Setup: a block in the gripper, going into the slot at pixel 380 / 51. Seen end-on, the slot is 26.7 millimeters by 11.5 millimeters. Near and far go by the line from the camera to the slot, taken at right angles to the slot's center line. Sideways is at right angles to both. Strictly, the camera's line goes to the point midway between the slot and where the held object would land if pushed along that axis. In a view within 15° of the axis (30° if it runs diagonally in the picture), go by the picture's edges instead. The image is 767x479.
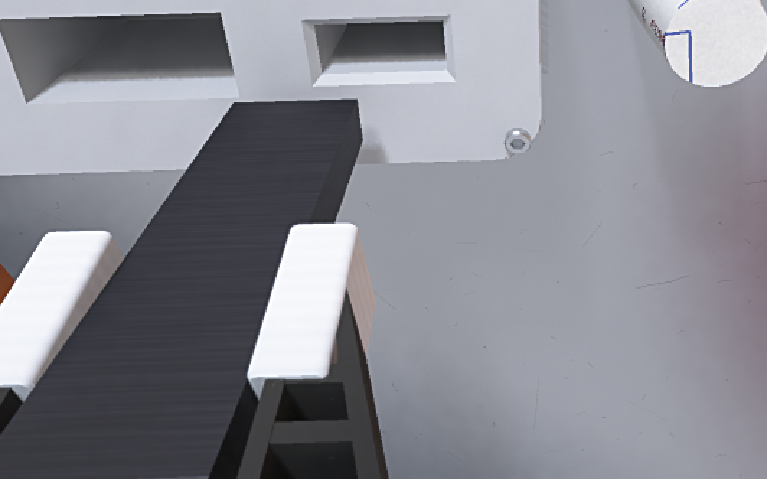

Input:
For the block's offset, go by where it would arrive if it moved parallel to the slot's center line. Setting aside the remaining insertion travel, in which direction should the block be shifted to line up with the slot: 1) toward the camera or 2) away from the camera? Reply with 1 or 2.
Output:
1

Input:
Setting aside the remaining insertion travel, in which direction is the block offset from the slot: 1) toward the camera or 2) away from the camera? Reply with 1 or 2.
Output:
2

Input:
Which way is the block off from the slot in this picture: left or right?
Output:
left

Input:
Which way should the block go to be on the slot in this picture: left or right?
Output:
right

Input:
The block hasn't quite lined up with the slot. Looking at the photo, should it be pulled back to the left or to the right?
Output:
It should be pulled back to the right.
